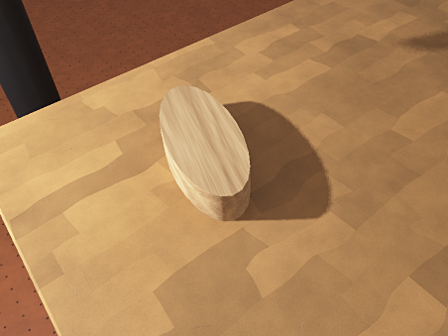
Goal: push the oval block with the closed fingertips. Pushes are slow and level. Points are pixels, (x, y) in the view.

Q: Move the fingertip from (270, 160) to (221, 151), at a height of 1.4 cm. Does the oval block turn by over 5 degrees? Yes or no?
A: No

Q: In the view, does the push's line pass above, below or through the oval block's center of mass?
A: Through it

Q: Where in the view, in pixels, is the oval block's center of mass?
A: (203, 146)

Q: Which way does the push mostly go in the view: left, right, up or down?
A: left
